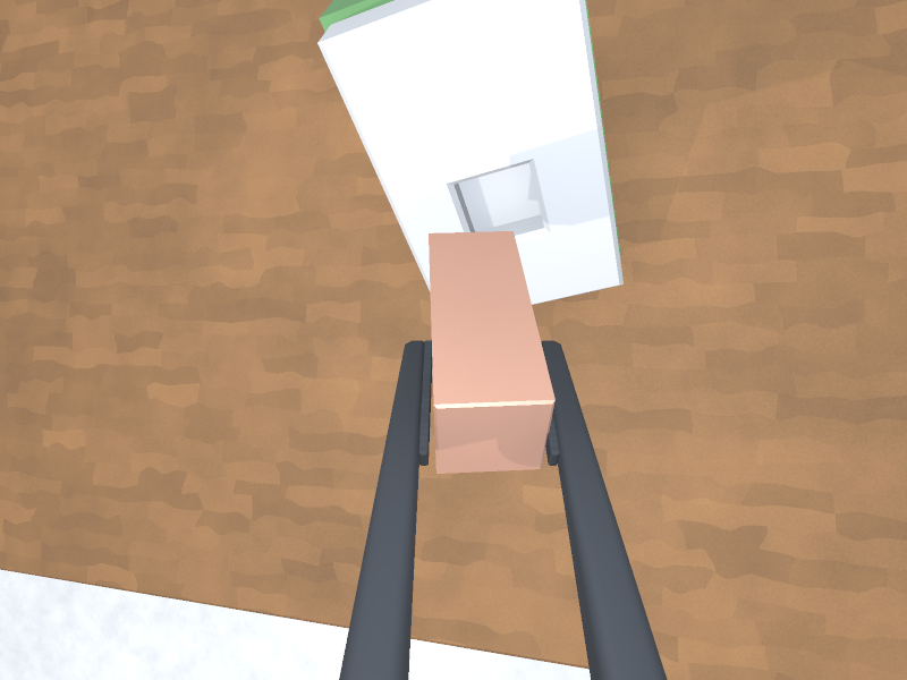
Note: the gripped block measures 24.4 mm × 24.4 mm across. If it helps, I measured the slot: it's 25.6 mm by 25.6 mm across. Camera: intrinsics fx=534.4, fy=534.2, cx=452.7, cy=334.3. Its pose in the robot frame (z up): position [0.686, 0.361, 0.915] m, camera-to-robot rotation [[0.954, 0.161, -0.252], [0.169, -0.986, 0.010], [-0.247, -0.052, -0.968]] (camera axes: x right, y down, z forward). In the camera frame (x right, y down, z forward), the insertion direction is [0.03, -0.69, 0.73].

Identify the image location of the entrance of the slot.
[500, 209]

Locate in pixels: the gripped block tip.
[470, 265]

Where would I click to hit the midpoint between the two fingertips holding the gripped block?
[482, 345]

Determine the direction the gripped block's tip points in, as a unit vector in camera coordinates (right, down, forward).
[-0.05, -0.68, 0.73]

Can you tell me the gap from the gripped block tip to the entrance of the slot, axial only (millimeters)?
30.8

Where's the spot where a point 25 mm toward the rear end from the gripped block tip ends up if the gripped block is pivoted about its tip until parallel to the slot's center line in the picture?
[469, 321]

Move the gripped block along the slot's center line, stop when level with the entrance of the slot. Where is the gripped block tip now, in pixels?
[470, 212]

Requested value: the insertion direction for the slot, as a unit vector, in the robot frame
[-0.27, 0.69, -0.67]

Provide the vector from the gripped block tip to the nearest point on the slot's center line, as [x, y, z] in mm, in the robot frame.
[10.0, 2.5, -1.4]

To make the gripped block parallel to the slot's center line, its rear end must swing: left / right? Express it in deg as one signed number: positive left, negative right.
4

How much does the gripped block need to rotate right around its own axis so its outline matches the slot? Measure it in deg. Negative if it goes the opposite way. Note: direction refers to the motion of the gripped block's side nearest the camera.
-18

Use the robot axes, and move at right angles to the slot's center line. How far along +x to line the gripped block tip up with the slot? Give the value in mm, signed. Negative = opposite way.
10.0
